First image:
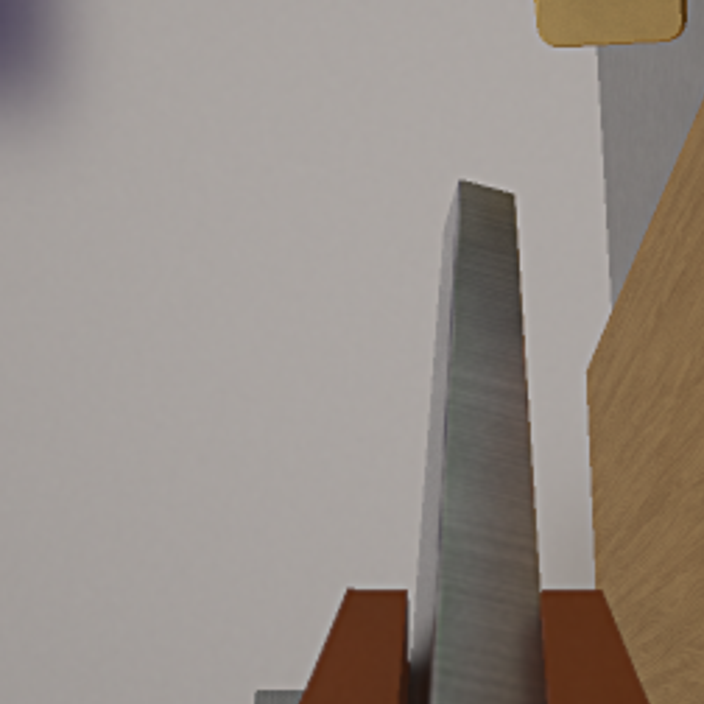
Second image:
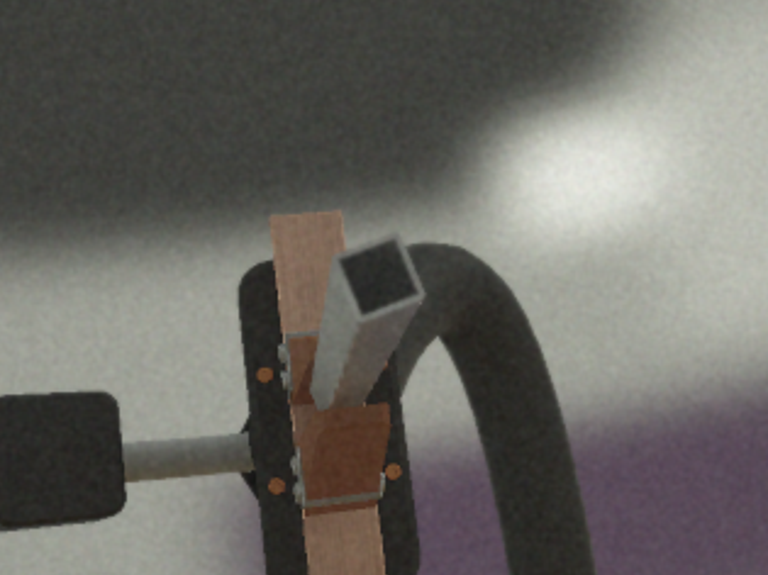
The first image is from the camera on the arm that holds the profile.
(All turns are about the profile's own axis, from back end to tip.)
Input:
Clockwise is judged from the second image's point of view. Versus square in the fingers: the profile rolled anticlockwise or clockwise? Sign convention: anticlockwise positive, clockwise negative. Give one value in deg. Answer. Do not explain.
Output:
15.7
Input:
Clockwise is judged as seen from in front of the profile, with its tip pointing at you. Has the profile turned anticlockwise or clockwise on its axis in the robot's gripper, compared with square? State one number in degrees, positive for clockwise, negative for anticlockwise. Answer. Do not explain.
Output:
-15.7
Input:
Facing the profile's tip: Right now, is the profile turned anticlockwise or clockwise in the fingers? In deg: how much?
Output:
anticlockwise, 15.7°
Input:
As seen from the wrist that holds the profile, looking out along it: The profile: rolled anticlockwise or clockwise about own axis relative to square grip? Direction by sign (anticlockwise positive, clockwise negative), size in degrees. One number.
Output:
-15.7
